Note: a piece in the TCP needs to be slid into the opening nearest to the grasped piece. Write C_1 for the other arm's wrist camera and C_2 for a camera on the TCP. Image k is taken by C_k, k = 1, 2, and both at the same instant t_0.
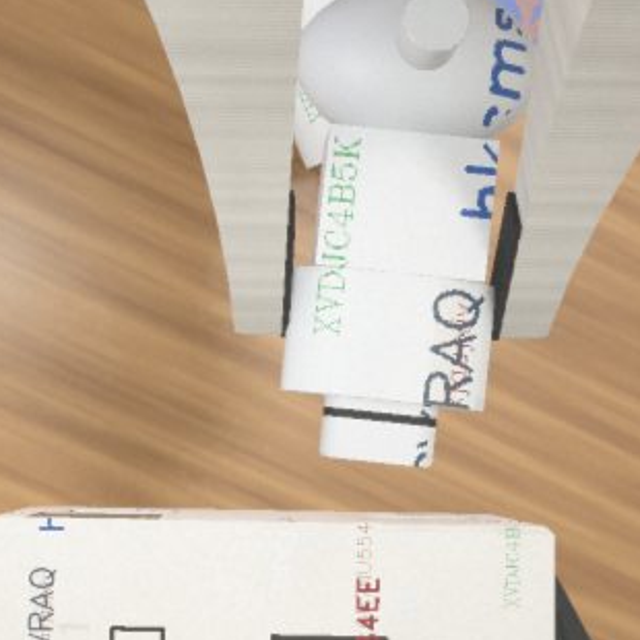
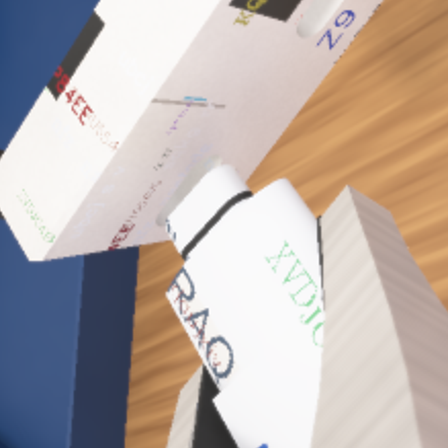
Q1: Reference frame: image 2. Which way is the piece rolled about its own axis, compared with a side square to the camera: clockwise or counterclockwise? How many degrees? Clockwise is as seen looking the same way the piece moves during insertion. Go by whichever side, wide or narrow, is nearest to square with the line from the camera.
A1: 34 degrees counterclockwise
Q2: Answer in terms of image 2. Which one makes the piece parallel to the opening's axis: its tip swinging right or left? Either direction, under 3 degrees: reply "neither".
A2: Left
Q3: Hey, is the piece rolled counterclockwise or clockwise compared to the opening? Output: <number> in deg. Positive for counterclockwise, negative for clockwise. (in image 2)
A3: 0
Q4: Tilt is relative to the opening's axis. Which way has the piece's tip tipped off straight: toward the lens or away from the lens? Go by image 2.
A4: Toward the lens, by 2°.
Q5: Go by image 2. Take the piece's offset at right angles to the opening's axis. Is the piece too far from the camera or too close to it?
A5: Too close to the camera, by 12 mm.
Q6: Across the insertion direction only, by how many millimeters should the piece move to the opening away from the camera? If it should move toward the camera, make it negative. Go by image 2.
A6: +12 mm
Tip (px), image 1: (374,461)
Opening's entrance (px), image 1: (418,517)
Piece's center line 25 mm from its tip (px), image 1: (396,260)
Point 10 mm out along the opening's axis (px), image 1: (419,439)
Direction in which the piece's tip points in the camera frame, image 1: [-0.11, 0.99, -0.01]
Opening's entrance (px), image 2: (188,191)
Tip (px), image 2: (198,196)
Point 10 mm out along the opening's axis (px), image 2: (225,238)
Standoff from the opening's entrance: 7 mm
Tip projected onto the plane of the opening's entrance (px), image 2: (170,160)
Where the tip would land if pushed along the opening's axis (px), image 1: (374,519)
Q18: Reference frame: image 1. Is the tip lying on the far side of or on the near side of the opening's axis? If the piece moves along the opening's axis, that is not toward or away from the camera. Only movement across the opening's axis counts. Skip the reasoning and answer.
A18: Near side
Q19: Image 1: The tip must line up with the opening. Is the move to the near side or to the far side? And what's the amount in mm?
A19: 10 mm to the far side
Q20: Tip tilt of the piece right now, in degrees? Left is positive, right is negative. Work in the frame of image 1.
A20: +5°
